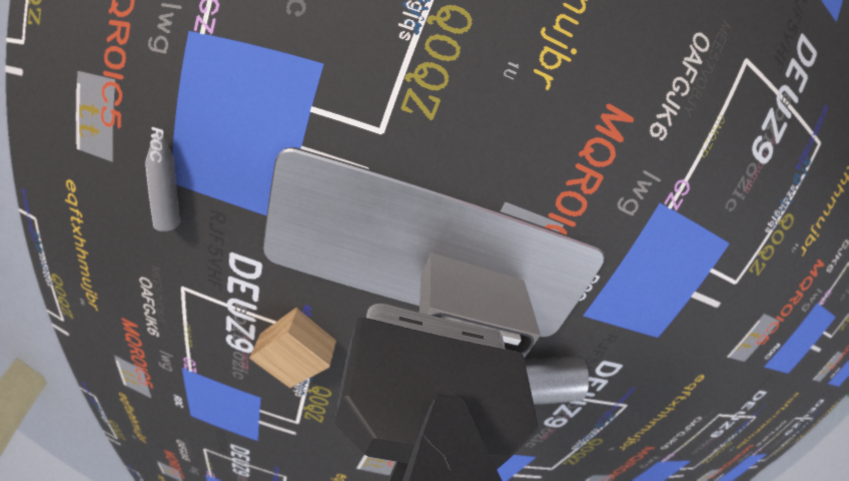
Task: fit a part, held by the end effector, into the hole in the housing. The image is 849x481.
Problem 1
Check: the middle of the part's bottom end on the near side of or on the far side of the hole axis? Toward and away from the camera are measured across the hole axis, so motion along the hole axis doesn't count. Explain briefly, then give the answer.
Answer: Leading end at (436, 328), hole at (481, 335)
Gap along the axis ≈ 17.0 mm
Pushed straight in, it lands at (436, 284)
Its miss has a component of 54.1 px to the near side
Scale that way ≈ 2.59 px/mm
Offset = 54.1 / 2.59 = 20.9 mm
=> near side
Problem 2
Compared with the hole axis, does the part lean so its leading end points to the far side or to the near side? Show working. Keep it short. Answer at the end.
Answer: If it were straight, the part would be seen about 44° from end-on
It's seen about 46° from end-on
Its tail end leans 46 - 44 = 2° to the far side, so its leading end points to the near side
=> near side
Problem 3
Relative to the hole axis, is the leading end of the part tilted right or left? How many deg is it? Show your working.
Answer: Leading end at (436, 328)
10 mm back along its center line: (437, 360)
If it were straight, that would be at (436, 359)
The difference has a component of 0.3 px right
At about 4.57 px/mm, that's 0.3 / 4.57 = 0.1 mm
Its tail end leans asin(0.1 / 10) = 1° that way, so its leading end points left
=> left, 1°
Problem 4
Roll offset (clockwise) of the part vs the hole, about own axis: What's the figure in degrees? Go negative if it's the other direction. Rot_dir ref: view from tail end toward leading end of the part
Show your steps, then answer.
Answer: Across its leading end, its midline runs from (367, 311) to (500, 342)
Matched to the hole, that would run from (367, 310) to (499, 342)
So it's rolled about 1° counterclockwise
=> -1
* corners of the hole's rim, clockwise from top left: (433, 312), (535, 337), (523, 354), (423, 331)
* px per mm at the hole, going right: 3.3
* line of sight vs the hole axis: 45°
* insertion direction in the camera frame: [0.02, -0.51, 0.86]
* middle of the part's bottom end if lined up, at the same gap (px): (486, 378)
